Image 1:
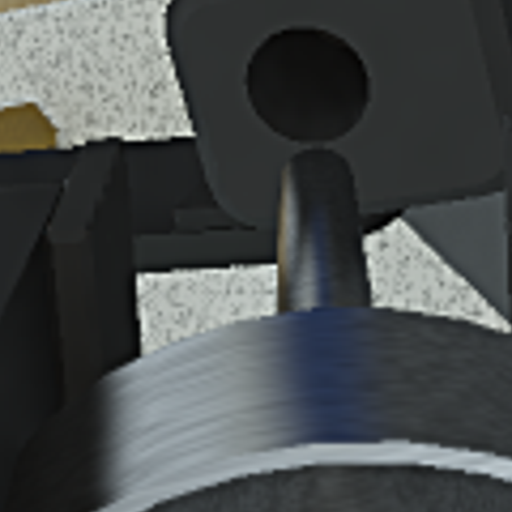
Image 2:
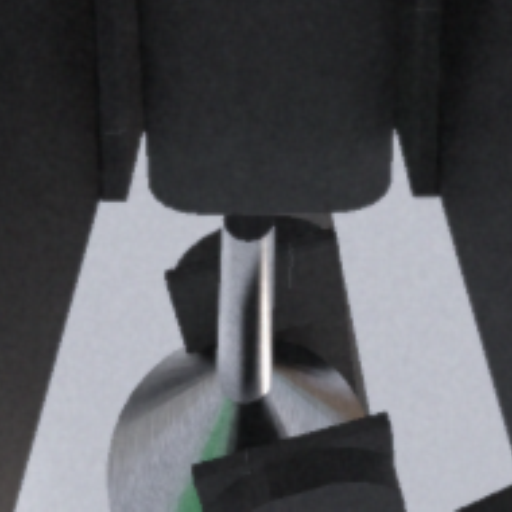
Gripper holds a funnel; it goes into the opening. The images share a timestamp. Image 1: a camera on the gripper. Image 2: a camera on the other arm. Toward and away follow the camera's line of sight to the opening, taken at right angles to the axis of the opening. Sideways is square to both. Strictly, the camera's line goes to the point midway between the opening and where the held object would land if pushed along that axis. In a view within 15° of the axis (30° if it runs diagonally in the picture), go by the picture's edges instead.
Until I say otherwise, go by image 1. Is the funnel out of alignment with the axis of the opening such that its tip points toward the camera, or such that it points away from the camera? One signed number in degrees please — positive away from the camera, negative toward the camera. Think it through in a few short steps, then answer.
Tip at (317, 181)
30 mm back along its center line: (330, 396)
If it were straight, that would be at (219, 401)
The difference has a component of 45.7 px toward the camera
At about 14.81 px/mm, that's 45.7 / 14.81 = 3.1 mm
Its back end leans asin(3.1 / 30) = 6° that way, so its tip points away from the camera
Answer: 6

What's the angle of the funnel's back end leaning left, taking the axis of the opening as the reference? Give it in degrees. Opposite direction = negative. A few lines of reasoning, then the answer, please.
Tip at (317, 181)
30 mm back along its center line: (330, 396)
If it were straight, that would be at (219, 401)
The difference has a component of 96.7 px right
At about 17.58 px/mm, that's 96.7 / 17.58 = 5.5 mm
Its back end leans asin(5.5 / 30) = 11° that way, so its tip points left
Answer: -11
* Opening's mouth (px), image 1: (307, 85)
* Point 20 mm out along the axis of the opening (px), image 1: (251, 194)
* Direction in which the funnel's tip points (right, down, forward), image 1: [-0.04, -0.34, 0.94]
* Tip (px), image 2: (248, 219)
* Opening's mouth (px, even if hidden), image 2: (283, 147)
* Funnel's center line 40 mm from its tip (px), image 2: (243, 411)
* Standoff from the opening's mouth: 11.0 mm
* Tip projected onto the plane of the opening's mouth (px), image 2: (247, 134)
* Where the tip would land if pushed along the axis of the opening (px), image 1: (343, 122)

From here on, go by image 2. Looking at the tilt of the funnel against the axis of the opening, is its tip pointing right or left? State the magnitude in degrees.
Right, 2°
